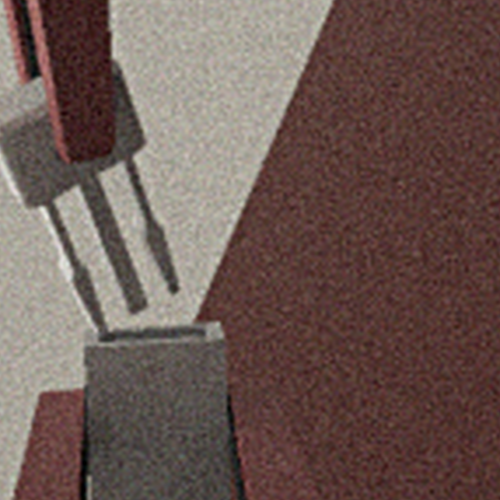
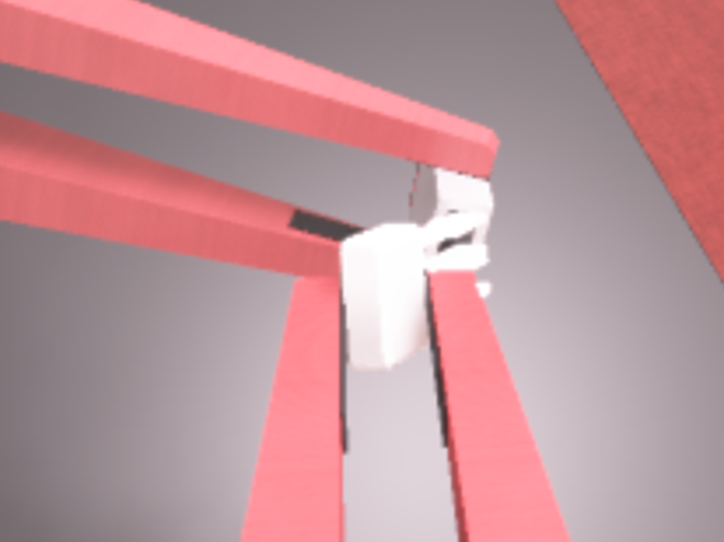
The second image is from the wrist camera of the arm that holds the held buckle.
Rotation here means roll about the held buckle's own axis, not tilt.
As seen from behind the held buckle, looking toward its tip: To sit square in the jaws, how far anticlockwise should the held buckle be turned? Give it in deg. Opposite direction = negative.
-1
